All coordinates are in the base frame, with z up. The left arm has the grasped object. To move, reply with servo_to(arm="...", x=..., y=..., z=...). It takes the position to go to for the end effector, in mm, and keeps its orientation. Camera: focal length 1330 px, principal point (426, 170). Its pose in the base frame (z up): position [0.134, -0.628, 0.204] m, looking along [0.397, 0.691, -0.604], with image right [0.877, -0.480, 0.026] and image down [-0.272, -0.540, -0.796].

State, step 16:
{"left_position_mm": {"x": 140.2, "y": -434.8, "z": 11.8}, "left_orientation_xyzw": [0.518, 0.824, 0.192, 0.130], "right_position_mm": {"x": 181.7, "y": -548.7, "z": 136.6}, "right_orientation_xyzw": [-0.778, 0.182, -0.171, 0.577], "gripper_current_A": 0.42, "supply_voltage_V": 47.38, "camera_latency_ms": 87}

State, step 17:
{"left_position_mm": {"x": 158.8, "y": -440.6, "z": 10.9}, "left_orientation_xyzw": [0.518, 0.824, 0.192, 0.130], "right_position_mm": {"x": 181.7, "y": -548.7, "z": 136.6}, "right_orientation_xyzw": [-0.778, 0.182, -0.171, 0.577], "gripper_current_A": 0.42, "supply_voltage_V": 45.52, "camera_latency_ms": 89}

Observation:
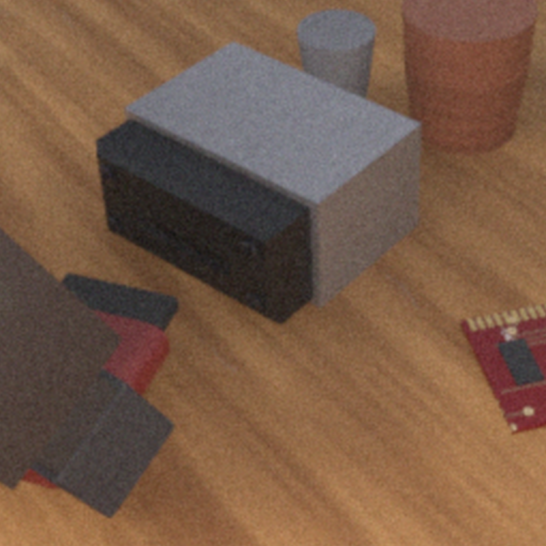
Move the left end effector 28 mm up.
servo_to(arm="left", x=158.8, y=-440.6, z=38.9)
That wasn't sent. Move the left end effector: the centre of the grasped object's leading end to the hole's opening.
servo_to(arm="left", x=175.8, y=-431.4, z=9.8)
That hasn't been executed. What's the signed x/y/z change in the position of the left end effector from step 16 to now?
{"x": 18.6, "y": -5.8, "z": -0.9}
